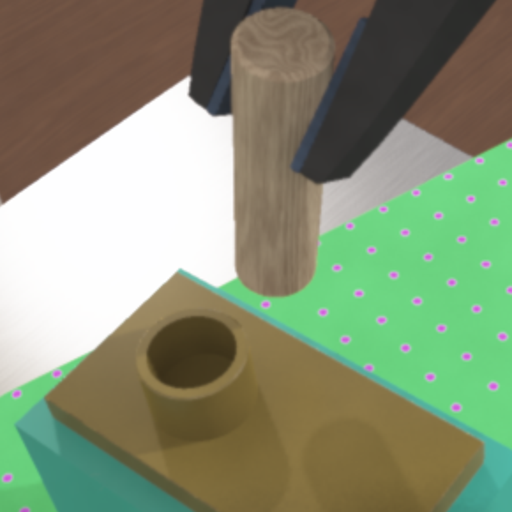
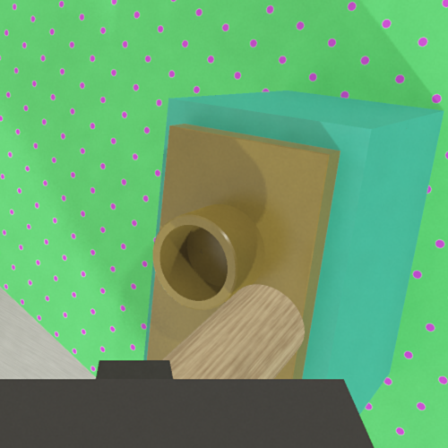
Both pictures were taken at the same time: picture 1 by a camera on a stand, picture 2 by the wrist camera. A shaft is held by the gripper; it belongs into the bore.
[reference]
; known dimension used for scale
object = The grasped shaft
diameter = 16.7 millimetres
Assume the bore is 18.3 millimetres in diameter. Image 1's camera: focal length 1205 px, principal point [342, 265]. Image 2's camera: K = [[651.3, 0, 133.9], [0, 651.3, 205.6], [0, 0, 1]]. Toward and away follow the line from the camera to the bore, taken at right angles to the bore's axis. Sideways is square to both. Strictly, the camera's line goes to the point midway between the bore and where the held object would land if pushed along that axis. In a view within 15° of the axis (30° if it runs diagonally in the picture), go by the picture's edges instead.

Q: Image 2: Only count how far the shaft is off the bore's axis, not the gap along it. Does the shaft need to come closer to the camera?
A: No.

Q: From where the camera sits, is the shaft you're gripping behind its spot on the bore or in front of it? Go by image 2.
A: In front

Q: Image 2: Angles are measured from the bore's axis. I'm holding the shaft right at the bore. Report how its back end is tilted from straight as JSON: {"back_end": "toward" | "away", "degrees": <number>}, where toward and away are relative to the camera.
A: {"back_end": "away", "degrees": 7}
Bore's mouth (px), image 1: [191, 351]
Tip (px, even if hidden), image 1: [275, 266]
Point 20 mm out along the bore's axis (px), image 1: [173, 286]
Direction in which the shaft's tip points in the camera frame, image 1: [-0.07, 0.57, 0.82]
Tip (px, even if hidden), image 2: [268, 318]
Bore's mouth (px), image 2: [192, 263]
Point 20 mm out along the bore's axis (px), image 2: [143, 285]
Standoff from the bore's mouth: 6.6 mm
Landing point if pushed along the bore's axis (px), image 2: [281, 309]
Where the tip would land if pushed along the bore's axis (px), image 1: [278, 287]
